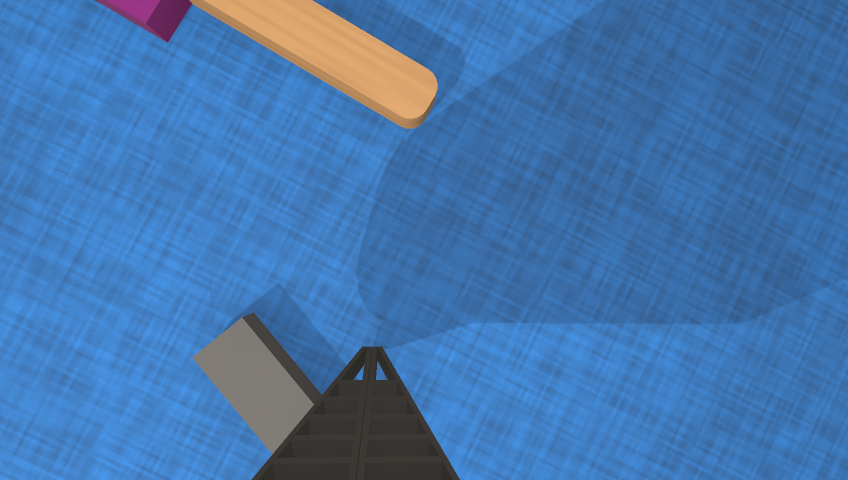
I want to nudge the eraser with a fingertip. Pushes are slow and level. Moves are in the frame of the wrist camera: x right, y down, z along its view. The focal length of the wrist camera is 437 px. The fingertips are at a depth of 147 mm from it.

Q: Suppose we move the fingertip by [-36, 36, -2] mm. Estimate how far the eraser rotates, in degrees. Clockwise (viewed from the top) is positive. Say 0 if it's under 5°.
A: 56

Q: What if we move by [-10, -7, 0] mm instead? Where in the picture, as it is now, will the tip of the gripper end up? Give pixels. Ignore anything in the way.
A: [344, 333]
